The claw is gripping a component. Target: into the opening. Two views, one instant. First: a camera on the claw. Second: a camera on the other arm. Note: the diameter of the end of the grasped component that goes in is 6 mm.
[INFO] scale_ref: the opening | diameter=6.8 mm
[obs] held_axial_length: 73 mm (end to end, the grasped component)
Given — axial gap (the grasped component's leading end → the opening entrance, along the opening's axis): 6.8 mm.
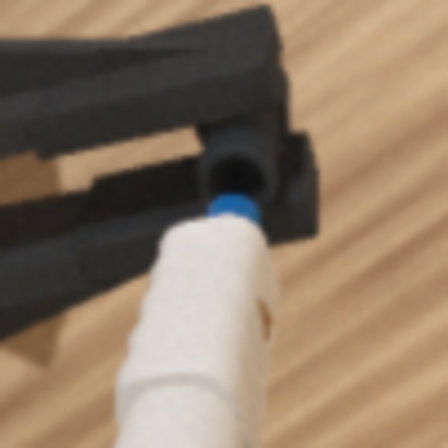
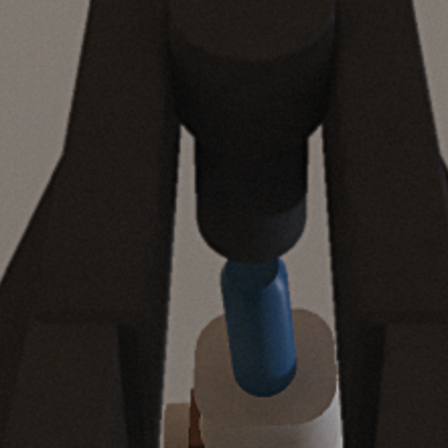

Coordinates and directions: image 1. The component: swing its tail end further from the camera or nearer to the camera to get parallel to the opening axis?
Further
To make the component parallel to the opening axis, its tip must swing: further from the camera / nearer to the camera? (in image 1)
Nearer
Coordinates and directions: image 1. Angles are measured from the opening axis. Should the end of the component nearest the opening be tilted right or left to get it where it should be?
left
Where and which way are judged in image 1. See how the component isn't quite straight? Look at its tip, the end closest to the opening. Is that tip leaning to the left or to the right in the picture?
Right
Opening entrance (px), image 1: (236, 183)
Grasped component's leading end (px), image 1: (234, 213)
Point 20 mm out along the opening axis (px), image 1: (226, 284)
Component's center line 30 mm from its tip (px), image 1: (198, 372)
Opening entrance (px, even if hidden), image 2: (251, 216)
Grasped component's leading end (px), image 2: (252, 266)
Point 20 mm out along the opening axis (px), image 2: (251, 361)
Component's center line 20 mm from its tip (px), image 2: (270, 410)
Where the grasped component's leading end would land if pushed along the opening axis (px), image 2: (252, 214)
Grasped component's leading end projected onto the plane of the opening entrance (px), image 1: (237, 182)
